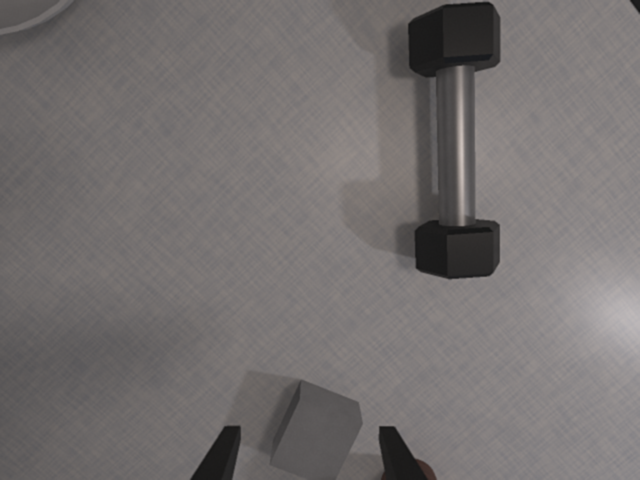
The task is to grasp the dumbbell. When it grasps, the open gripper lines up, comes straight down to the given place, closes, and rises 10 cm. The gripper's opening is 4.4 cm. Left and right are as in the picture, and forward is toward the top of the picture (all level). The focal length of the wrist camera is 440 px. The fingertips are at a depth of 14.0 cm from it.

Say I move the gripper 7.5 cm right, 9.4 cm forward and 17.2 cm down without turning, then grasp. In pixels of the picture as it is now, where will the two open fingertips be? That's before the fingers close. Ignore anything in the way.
(390, 148) and (455, 149)

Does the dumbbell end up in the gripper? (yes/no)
no

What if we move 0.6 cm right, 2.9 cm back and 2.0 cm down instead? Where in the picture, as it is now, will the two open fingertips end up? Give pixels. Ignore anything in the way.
(268, 469) and (385, 469)

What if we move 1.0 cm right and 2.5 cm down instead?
(277, 391) and (394, 391)

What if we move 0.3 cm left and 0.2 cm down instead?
(232, 428) and (368, 428)

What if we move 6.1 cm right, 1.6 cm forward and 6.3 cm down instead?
(396, 314) and (493, 315)
